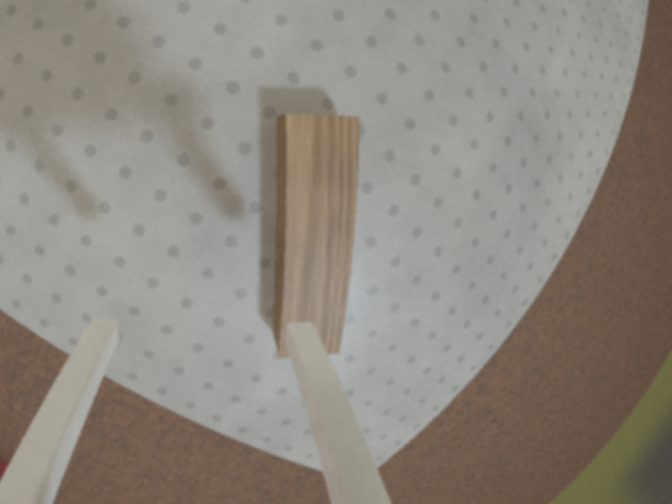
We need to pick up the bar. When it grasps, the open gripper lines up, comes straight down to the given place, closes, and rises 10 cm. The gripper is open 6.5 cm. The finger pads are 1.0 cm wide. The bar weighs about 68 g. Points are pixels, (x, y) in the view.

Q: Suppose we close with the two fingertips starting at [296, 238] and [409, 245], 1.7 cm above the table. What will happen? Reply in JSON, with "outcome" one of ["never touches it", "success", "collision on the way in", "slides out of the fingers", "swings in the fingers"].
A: {"outcome": "collision on the way in"}
